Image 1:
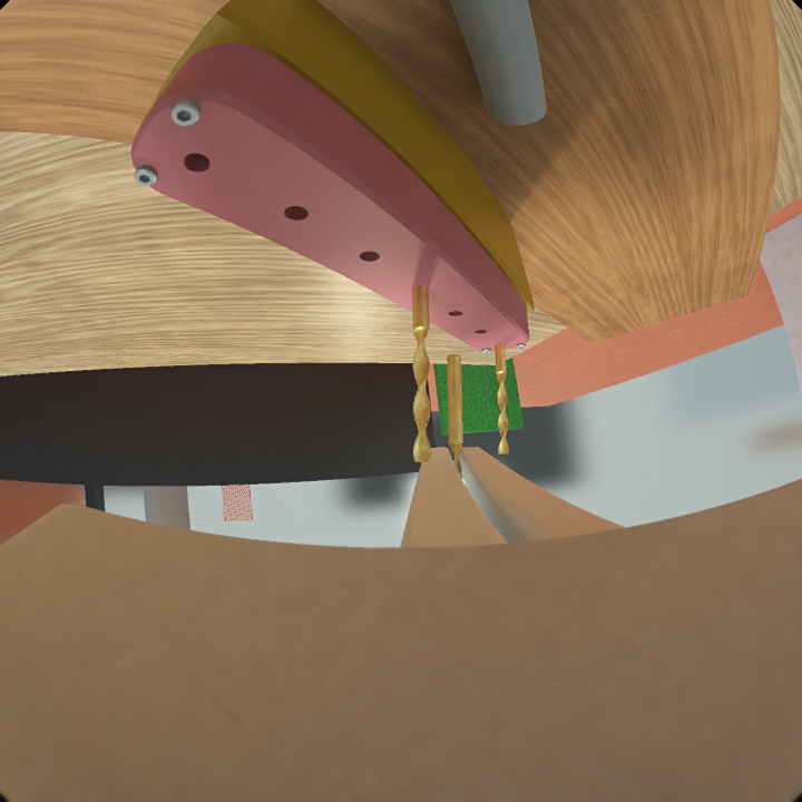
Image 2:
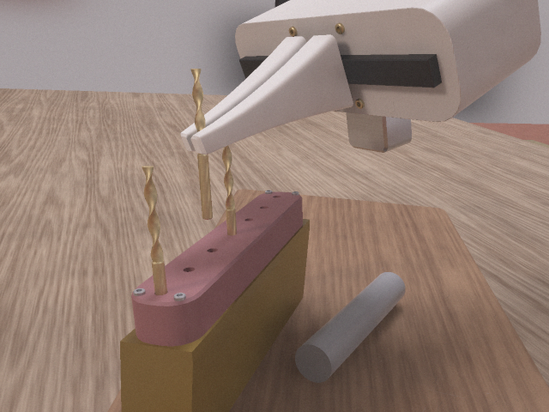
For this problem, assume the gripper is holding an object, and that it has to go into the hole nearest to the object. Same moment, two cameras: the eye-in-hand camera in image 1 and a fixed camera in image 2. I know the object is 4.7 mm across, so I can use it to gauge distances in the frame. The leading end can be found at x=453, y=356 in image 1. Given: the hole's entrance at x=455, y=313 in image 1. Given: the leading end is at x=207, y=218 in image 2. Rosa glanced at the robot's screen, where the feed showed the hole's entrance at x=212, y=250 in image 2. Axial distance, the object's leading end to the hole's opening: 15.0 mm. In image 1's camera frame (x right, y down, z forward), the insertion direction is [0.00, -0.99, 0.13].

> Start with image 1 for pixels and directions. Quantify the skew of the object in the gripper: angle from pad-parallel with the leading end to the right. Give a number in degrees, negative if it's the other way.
0
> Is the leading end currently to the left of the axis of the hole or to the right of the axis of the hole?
Left
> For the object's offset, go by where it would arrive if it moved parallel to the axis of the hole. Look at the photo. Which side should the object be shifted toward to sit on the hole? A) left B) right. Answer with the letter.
B
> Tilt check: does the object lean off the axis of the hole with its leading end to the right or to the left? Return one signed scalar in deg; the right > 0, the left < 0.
0
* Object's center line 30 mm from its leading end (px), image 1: x=455, y=446
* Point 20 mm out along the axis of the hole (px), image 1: x=457, y=370
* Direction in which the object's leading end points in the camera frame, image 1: [0.00, -0.99, 0.13]
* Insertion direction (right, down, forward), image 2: [0.04, 0.96, 0.28]
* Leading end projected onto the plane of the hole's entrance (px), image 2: x=210, y=249
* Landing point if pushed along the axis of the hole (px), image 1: x=452, y=314
